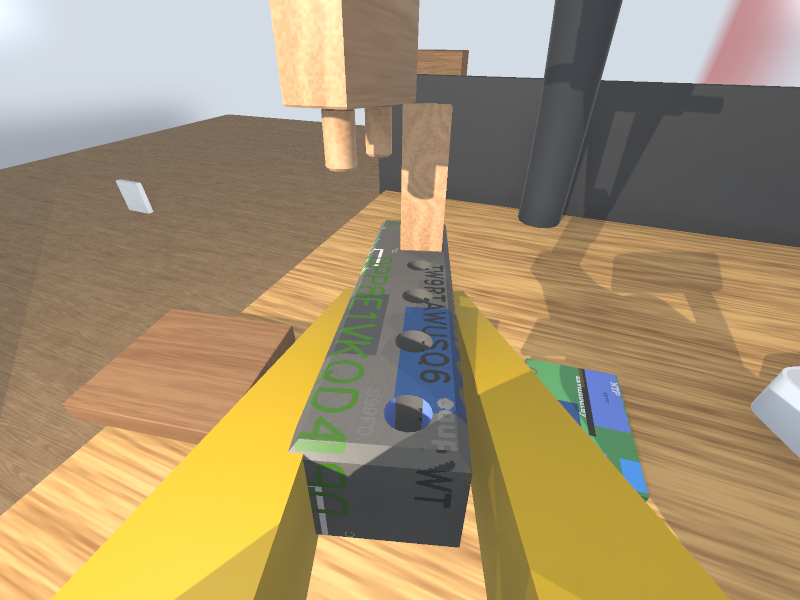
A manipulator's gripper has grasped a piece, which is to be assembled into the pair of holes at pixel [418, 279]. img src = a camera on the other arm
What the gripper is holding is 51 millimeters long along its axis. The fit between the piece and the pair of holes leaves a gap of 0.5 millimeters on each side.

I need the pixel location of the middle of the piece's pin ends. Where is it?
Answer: (362, 161)
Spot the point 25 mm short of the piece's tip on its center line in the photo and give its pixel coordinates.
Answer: (356, 20)
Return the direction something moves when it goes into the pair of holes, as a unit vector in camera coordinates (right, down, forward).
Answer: [-0.02, 0.88, 0.48]
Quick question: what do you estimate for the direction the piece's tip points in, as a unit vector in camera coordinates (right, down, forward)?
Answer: [-0.02, 0.86, 0.52]
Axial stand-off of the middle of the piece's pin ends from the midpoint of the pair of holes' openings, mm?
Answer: 28 mm
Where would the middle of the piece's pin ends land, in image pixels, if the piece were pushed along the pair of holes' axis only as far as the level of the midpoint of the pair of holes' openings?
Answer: (365, 276)
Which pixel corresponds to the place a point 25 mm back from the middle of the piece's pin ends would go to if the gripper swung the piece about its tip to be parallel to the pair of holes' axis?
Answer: (357, 21)
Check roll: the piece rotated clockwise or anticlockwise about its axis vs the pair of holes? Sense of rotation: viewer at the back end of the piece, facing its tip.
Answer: Clockwise
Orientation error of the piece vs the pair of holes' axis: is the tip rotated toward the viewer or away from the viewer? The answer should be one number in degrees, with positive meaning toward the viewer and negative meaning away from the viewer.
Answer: -2
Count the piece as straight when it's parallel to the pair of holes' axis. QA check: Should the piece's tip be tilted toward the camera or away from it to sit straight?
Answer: The tip should be tilted 2° toward the camera.
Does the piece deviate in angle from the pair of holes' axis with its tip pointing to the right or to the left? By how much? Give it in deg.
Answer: 0°
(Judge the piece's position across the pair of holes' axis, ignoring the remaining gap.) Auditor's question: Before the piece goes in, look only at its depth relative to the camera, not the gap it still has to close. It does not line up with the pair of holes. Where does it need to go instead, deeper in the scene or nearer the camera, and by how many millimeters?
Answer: Nearer the camera, 2 mm
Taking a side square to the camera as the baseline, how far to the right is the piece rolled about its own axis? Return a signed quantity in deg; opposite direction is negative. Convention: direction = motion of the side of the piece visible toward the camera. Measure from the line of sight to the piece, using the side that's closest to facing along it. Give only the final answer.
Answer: -27
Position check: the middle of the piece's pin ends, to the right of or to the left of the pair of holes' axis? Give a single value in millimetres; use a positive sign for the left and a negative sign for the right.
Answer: 14
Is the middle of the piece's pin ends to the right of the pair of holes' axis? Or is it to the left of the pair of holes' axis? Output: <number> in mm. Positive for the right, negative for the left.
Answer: -14
